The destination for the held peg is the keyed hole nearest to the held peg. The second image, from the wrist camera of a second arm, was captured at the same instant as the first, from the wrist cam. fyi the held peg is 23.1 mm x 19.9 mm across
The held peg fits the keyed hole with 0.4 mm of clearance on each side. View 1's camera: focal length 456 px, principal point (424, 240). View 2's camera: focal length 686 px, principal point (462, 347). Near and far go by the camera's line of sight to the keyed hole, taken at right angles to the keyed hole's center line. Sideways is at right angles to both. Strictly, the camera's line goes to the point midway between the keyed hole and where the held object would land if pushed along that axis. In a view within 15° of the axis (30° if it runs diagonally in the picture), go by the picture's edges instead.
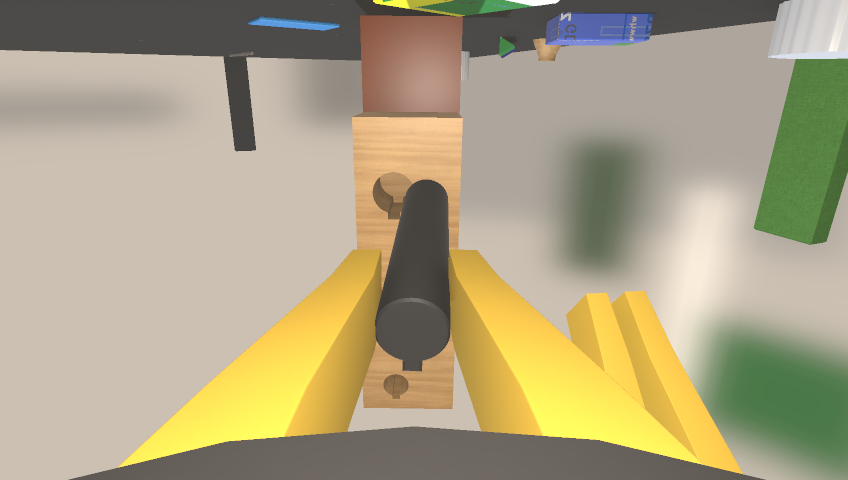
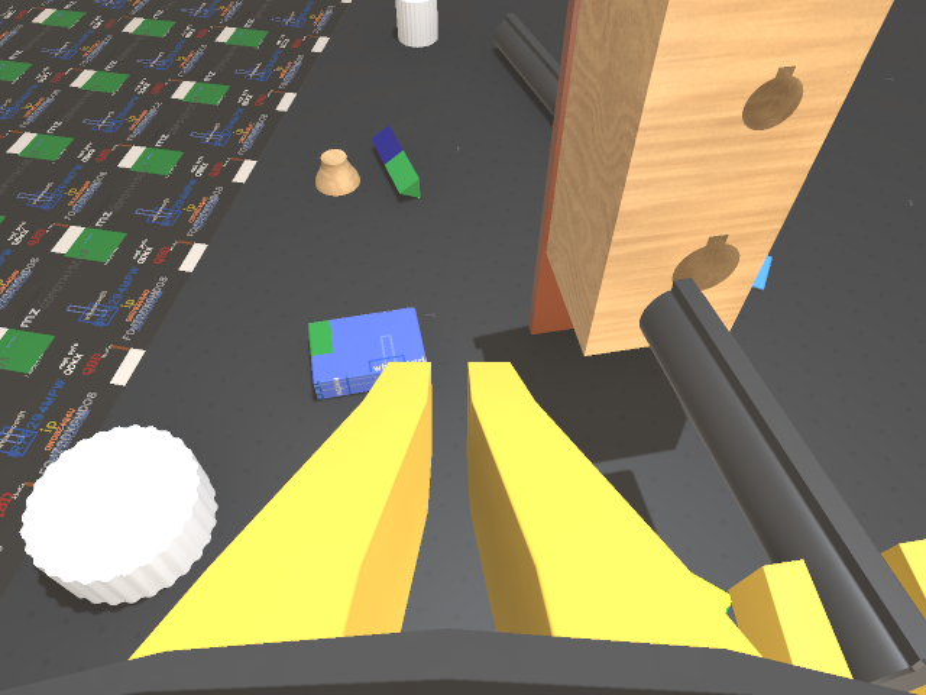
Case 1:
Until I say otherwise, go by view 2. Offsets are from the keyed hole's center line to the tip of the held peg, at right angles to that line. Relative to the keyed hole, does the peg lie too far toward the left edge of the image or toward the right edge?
It lies too far toward the left edge.
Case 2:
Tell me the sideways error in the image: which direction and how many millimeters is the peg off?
Left, 14.0 mm
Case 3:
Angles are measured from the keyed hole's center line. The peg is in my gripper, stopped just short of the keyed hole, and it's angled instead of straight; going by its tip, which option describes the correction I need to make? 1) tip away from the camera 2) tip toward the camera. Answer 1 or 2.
2
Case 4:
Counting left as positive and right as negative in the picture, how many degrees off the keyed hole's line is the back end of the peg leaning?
-5°
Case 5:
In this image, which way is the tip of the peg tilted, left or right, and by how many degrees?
Left, 5 degrees
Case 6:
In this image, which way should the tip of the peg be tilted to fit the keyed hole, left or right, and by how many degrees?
Right, 5 degrees
